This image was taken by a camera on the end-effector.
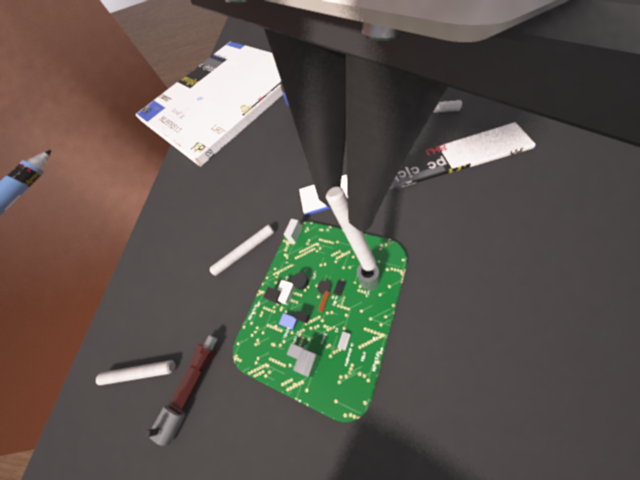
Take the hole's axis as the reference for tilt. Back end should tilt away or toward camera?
toward

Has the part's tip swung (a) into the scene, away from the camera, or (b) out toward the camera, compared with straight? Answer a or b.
b

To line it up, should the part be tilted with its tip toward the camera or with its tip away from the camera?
Tilt it 13° with its tip away from the camera.

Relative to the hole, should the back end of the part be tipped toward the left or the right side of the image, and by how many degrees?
Toward the right side, 9 degrees

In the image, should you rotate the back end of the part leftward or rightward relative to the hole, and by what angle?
Rightward, 9°

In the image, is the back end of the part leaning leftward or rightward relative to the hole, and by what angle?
Leftward, 9°

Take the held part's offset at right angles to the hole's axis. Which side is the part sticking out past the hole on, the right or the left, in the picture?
right

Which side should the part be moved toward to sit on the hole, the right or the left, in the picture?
left

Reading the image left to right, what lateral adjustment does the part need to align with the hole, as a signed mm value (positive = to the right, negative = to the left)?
-1.3 mm
